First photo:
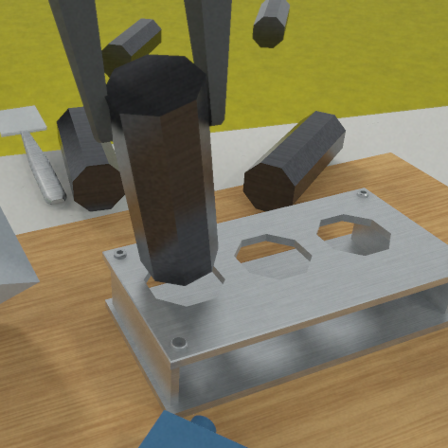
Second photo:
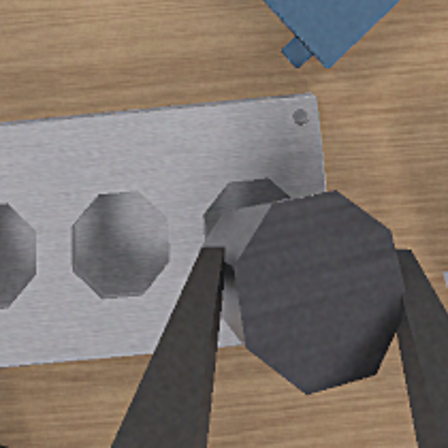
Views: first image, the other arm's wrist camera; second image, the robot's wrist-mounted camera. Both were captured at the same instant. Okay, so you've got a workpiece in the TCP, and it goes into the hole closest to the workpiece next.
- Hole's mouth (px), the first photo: [184, 279]
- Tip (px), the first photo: [179, 254]
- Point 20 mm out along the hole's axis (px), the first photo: [185, 234]
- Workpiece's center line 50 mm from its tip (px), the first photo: [164, 154]
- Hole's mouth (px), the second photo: [253, 231]
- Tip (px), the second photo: [251, 261]
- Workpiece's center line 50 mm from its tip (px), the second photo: [288, 274]
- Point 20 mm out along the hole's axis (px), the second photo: [248, 251]
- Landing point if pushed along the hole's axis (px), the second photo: [253, 253]
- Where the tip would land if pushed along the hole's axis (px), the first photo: [178, 270]
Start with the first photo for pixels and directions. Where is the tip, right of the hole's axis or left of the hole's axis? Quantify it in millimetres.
Left, 2 mm
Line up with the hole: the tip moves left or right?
Right
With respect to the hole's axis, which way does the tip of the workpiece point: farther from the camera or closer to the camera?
Farther
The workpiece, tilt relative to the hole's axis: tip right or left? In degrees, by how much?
Right, 6°
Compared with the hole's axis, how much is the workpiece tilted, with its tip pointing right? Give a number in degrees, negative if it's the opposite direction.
6
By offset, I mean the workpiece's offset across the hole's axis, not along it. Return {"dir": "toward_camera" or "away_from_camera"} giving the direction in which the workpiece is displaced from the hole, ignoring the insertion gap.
{"dir": "away_from_camera"}
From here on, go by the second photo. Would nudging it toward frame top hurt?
No
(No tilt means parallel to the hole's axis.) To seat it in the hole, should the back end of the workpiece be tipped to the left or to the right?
left
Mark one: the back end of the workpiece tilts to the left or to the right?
right
